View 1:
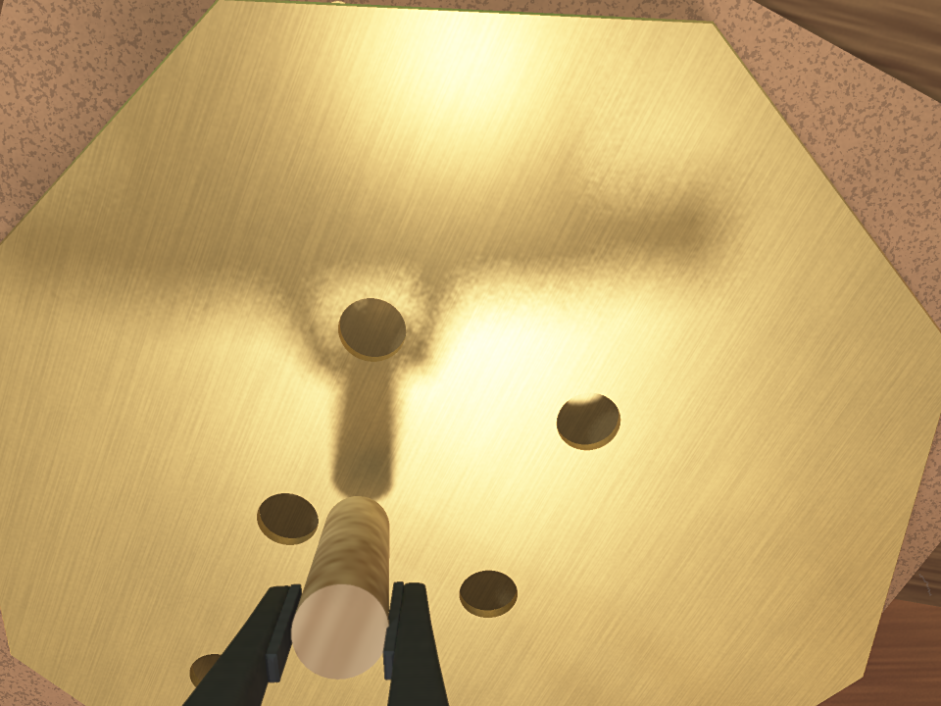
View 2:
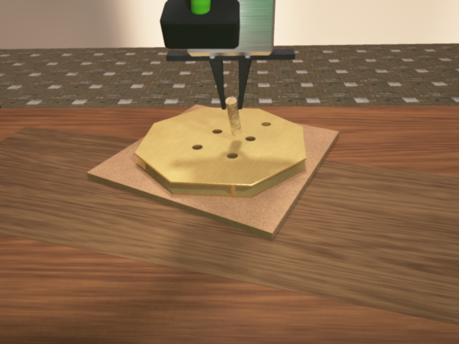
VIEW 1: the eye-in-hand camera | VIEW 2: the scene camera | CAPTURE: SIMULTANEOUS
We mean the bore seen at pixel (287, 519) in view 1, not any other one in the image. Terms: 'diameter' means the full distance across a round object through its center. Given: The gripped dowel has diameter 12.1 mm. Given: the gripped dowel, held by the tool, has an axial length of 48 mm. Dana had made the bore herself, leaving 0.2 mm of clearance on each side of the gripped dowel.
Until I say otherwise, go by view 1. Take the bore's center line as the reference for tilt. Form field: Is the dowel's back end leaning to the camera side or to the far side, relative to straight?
The back end leans 20° to the camera side.

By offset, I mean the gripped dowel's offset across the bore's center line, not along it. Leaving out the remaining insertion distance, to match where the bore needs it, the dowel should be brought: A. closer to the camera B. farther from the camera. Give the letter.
B

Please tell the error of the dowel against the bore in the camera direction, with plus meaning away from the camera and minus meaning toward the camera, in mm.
-10 mm

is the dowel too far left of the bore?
no

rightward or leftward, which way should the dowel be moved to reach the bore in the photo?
leftward

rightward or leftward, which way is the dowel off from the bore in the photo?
rightward
